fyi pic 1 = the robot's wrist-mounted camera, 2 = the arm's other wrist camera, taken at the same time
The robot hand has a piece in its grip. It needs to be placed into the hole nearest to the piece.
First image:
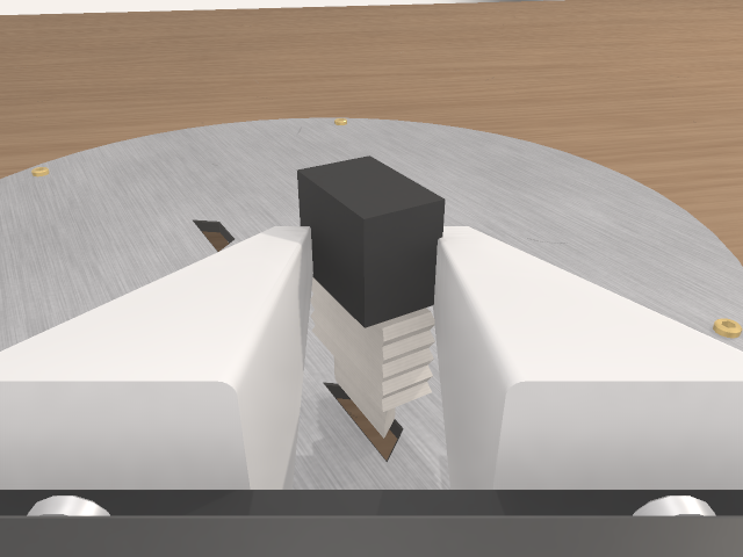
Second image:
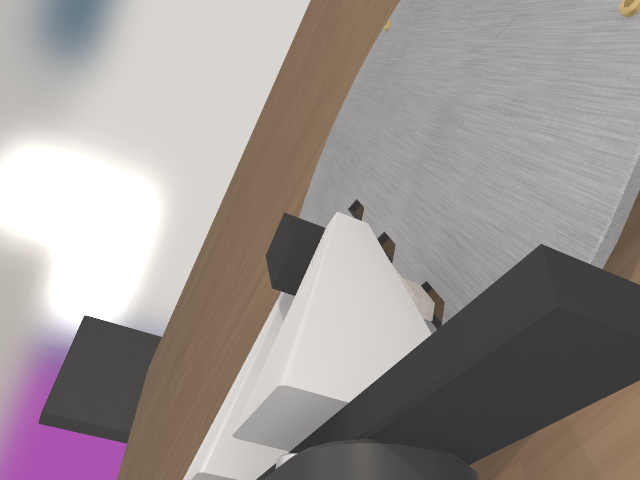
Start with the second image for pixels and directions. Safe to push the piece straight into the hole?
Yes. It's lined up and straight, so push it straight in.
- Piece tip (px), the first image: [367, 404]
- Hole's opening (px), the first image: [368, 412]
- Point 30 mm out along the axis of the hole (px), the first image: [367, 236]
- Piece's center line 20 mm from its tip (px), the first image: [367, 292]
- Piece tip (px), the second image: [424, 299]
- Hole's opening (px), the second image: [429, 301]
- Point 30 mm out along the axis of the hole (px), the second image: [309, 259]
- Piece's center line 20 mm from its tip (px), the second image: [345, 271]
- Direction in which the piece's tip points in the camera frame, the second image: [0.90, 0.33, 0.28]
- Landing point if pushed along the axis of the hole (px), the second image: [429, 301]
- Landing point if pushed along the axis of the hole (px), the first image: [367, 412]
